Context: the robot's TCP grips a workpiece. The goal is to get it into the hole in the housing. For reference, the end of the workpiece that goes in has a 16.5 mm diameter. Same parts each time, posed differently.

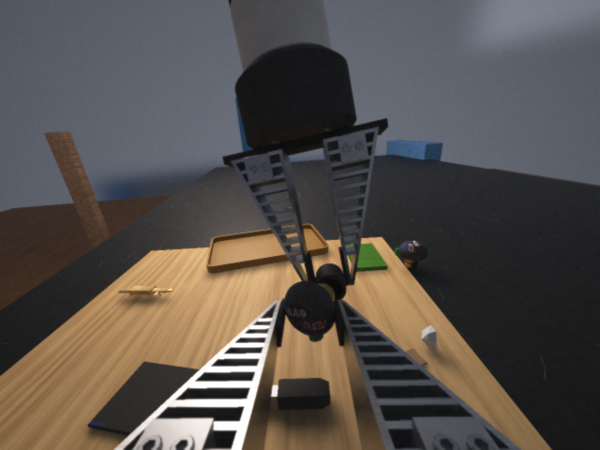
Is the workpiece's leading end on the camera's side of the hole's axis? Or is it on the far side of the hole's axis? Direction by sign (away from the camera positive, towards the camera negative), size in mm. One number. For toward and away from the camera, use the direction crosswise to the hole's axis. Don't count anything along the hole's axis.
-0.7

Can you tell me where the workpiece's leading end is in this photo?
(326, 292)

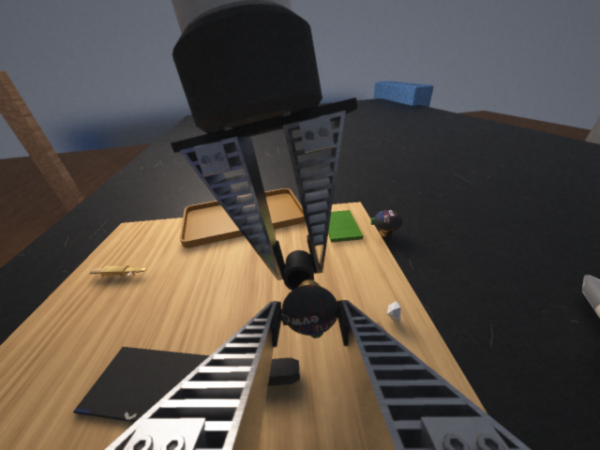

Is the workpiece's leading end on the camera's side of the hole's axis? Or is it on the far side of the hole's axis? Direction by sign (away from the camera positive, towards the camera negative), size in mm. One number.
1.9

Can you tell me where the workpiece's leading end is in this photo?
(309, 287)

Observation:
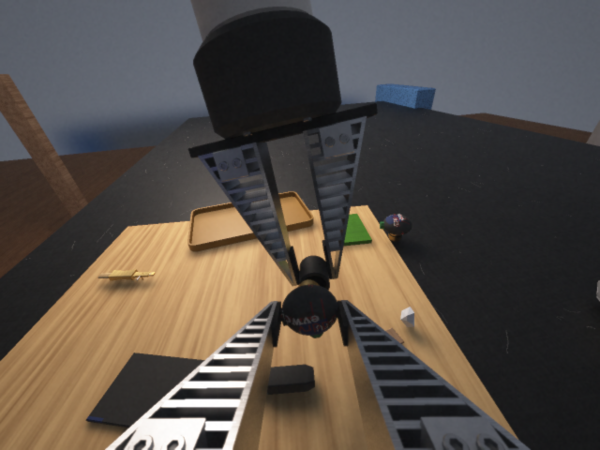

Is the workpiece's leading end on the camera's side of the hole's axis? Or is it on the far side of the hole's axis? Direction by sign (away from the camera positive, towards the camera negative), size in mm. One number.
-1.0

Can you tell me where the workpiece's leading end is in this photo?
(308, 287)

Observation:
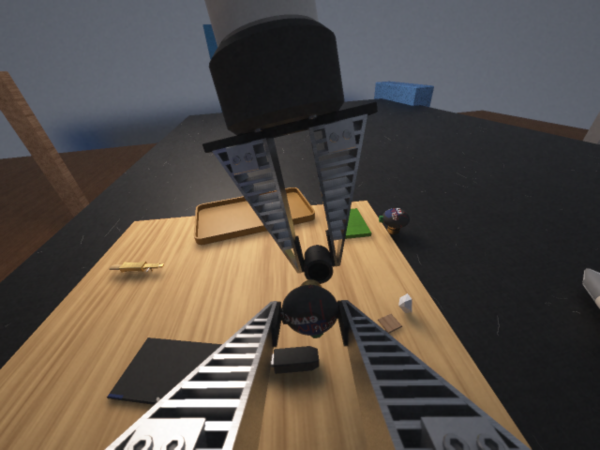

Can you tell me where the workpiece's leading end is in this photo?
(311, 287)

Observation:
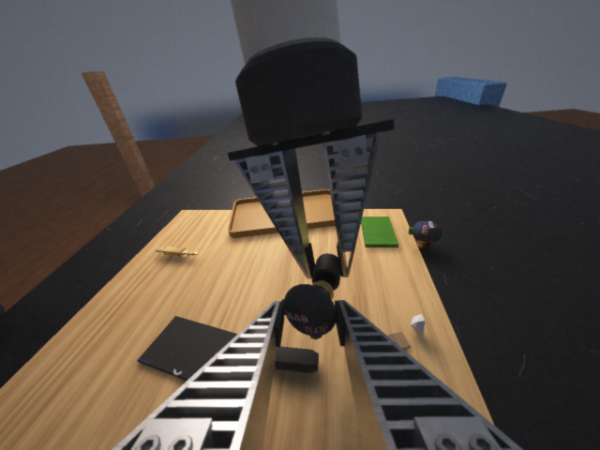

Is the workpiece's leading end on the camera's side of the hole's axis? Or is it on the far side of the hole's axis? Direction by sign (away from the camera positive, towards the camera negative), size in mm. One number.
-10.1

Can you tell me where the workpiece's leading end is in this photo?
(324, 288)

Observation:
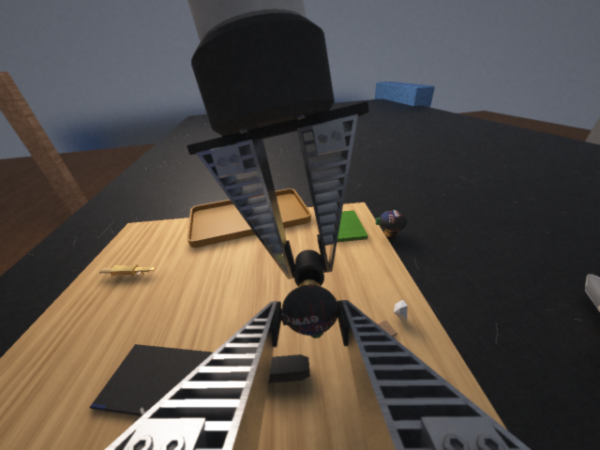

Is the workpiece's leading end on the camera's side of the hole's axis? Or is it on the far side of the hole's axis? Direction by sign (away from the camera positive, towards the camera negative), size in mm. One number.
0.0

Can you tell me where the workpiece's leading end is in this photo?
(309, 287)
